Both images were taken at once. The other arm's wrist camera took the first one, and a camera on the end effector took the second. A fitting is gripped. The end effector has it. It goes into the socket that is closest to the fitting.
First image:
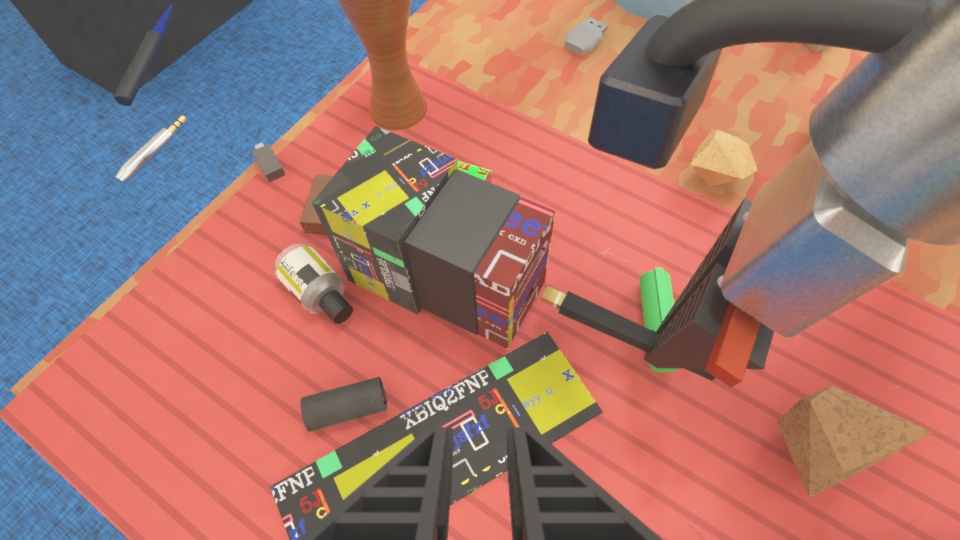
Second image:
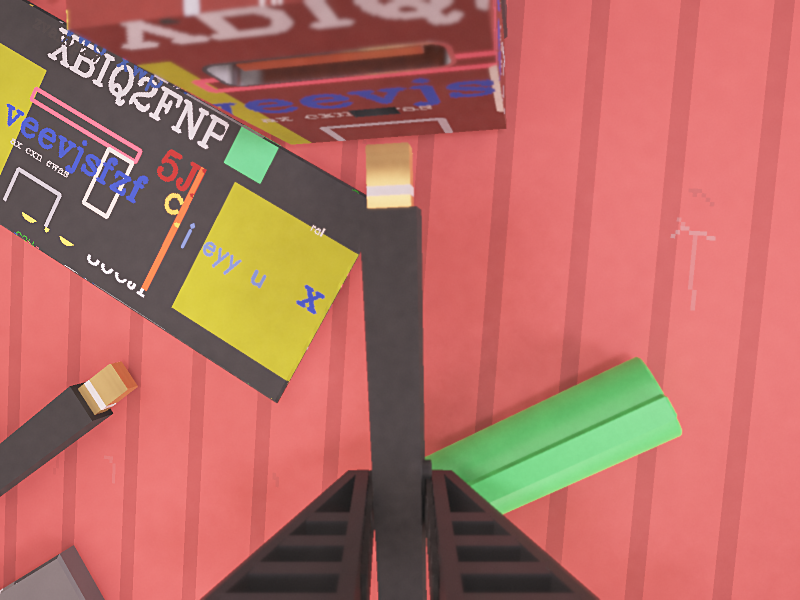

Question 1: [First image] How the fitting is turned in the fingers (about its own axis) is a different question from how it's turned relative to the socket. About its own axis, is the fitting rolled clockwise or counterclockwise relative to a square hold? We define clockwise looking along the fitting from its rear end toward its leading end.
Counterclockwise
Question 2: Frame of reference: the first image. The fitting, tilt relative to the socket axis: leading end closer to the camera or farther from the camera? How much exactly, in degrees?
Closer, 0.1°
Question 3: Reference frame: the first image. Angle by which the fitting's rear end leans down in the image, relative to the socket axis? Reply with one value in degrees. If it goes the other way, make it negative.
0.1
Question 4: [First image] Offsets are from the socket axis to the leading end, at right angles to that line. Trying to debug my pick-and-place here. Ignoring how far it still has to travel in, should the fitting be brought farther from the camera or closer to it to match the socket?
Farther
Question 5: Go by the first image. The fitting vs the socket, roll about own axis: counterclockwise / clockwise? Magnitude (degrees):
Clockwise, 3.1°
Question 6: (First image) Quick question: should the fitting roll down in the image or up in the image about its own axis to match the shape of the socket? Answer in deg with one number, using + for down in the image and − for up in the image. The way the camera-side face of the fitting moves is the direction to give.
3.1
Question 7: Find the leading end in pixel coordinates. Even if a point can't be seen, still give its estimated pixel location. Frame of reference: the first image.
(543, 293)
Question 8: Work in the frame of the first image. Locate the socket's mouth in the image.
(529, 295)
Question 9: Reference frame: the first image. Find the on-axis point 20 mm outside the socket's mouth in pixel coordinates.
(570, 313)
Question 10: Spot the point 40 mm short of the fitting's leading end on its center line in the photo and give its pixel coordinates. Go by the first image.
(629, 332)
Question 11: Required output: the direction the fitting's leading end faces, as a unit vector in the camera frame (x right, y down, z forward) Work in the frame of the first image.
[-0.88, -0.40, 0.26]
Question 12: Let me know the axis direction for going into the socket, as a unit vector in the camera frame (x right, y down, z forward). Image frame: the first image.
[-0.88, -0.40, 0.26]
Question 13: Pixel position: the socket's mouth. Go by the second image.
(374, 112)
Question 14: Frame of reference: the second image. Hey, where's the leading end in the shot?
(389, 145)
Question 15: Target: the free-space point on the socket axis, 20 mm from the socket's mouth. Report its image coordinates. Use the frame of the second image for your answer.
(378, 243)
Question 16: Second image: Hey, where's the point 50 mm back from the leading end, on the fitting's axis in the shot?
(399, 475)
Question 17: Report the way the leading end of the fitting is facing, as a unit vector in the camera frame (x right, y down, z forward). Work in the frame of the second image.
[-0.03, -1.00, -0.05]
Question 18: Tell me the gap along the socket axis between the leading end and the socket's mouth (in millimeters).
5.7 mm
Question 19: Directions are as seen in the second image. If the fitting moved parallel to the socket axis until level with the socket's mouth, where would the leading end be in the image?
(387, 106)
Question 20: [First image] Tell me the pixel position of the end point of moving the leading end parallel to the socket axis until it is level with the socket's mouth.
(532, 287)
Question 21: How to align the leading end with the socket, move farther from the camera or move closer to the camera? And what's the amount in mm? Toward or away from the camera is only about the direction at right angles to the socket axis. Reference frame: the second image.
Farther, 2.9 mm
